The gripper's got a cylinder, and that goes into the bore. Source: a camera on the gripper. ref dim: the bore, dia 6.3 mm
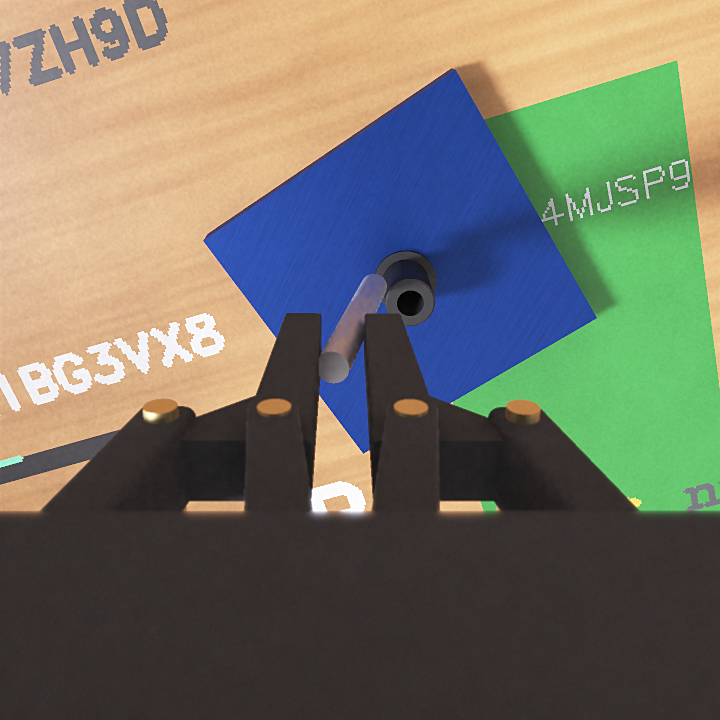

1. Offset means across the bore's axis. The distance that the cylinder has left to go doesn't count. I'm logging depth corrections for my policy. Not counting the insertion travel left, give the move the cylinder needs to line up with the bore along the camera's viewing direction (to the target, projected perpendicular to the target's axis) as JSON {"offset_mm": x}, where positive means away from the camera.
{"offset_mm": 7}
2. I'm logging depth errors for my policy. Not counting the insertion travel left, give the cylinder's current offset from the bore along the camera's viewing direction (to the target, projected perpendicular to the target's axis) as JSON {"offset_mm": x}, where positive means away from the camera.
{"offset_mm": -7}
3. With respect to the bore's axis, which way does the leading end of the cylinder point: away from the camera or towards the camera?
Away
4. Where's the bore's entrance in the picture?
[410, 303]
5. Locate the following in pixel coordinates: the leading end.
[374, 286]
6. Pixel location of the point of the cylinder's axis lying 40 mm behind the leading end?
[340, 351]
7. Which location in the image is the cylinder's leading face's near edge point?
[372, 273]
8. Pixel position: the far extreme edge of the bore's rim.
[412, 315]
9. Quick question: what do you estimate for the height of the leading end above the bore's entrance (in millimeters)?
3 mm
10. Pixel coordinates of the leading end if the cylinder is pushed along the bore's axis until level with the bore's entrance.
[373, 281]
